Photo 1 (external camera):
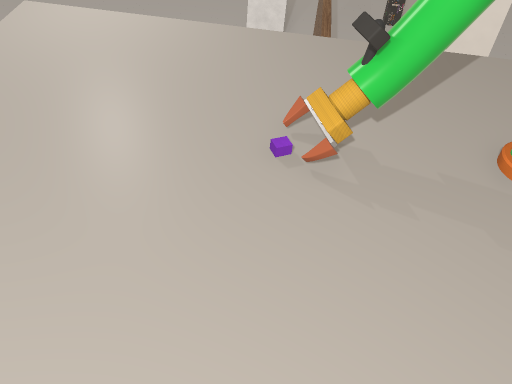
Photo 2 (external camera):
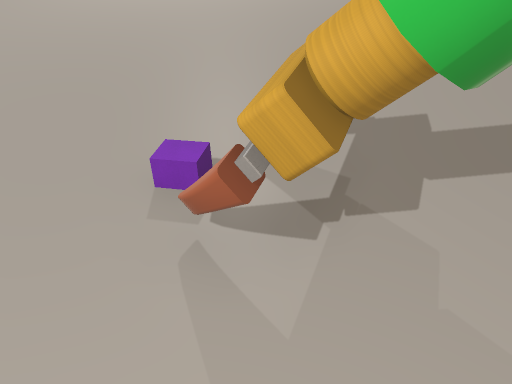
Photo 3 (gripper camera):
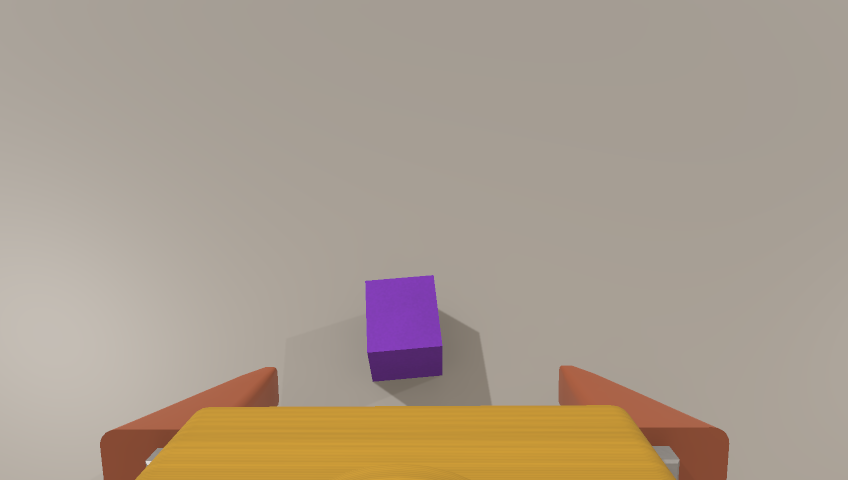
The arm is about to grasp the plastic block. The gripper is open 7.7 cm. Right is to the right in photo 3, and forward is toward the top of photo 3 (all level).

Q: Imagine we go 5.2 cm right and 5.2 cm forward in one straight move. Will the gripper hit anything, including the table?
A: Yes
